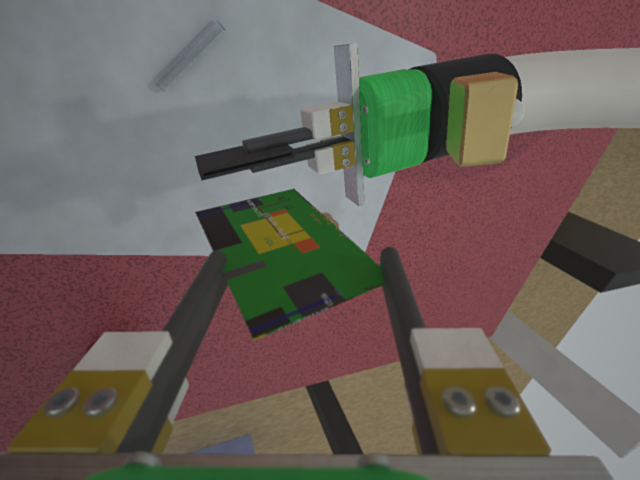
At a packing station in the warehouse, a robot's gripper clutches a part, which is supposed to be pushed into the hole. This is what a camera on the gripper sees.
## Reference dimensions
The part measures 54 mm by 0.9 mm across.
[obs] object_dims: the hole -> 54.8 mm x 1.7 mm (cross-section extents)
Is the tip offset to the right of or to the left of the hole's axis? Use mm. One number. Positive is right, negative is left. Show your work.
Tip at (247,199), hole at (249,164)
Gap along the axis ≈ 32.7 mm
Pushed straight in, it lands at (237,181)
Its miss has a component of 14.1 px left
Scale that way ≈ 1.66 px/mm
Offset = 14.1 / 1.66 = 8.5 mm
Answer: -8.5
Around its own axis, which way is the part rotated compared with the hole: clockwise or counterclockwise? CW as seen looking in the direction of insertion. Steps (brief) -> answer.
Across its tip, its midline runs from (198,211) to (291,189)
Matched to the hole, that would run from (199,215) to (291,186)
So it's rolled about 5° clockwise
Answer: clockwise
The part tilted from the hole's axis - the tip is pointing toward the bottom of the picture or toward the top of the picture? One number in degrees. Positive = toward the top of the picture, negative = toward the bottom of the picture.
5
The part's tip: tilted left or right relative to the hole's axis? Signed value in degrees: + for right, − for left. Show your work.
Tip at (247,199)
50 mm back along its center line: (286,249)
If it were straight, that would be at (272,244)
The difference has a component of 14.4 px right
At about 2.42 px/mm, that's 14.4 / 2.42 = 6.0 mm
Its tail end leans asin(6.0 / 50) = 7° that way, so its tip points left
Answer: -7
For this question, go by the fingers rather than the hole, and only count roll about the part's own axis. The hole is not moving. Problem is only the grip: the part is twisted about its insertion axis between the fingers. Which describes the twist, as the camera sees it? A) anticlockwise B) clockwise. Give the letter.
B
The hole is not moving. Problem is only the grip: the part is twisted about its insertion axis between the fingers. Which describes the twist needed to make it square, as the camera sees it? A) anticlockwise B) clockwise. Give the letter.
A
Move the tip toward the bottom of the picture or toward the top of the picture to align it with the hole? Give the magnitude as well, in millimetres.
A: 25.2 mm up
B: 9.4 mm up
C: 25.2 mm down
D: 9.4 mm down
B
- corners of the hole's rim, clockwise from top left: (204,173), (290,153), (290,155), (205,176)
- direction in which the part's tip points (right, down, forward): [-0.49, -0.51, 0.71]
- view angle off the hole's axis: 18°
